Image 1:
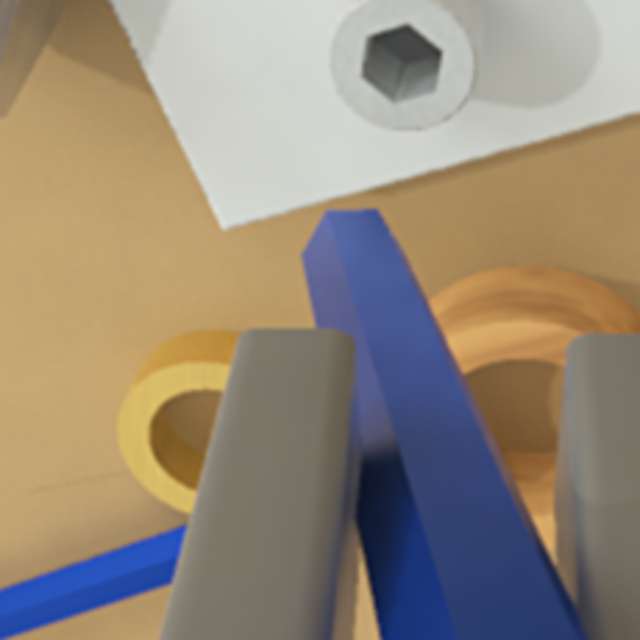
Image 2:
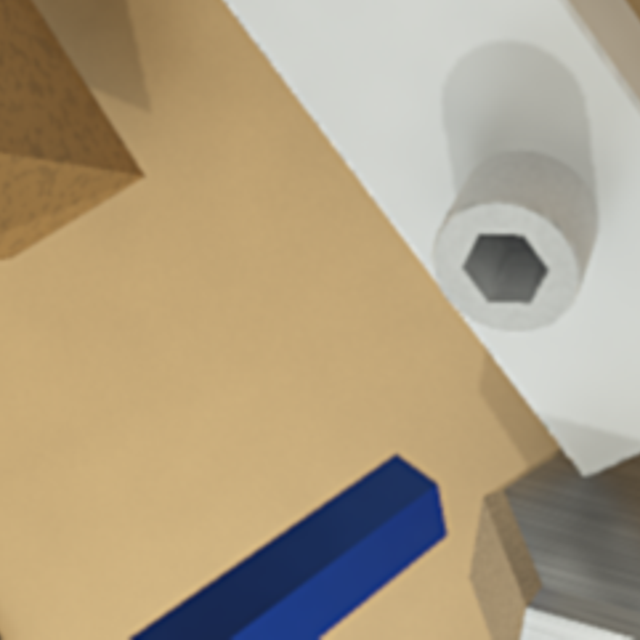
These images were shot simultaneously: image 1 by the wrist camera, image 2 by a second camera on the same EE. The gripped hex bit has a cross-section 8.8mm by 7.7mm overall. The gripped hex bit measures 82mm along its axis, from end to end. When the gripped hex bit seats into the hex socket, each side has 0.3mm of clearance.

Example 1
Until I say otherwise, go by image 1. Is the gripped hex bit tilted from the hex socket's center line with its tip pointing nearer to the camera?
No
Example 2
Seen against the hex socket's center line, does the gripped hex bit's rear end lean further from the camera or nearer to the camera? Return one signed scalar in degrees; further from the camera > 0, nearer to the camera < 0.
-20
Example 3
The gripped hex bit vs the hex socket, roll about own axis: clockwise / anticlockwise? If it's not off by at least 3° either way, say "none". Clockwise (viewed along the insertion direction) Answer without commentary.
Clockwise
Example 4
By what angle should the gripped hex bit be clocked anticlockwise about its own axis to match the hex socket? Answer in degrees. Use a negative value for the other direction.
21
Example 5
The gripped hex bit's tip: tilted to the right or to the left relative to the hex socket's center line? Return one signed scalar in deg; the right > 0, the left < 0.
-8
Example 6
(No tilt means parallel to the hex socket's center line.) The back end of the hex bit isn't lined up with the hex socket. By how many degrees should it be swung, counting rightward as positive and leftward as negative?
-8°
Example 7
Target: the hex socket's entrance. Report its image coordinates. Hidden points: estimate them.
(401, 64)
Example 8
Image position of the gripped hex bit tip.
(352, 252)
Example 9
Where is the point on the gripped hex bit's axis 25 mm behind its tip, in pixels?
(380, 335)
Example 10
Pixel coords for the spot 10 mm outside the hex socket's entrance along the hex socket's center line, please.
(389, 104)
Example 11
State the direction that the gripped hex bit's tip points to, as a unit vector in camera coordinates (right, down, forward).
[-0.15, -0.25, 0.96]
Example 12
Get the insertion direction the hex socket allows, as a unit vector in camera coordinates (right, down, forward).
[0.09, -0.53, 0.85]
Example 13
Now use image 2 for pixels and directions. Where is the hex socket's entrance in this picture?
(505, 268)
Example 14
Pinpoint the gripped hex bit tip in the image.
(409, 501)
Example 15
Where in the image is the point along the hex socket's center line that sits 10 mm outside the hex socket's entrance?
(482, 320)
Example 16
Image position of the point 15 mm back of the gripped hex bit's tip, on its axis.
(288, 592)
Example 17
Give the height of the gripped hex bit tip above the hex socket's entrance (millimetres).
37.9 mm
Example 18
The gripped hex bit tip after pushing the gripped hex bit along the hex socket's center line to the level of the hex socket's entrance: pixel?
(510, 264)
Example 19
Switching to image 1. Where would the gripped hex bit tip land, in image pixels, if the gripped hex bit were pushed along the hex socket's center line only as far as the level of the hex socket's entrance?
(404, 70)
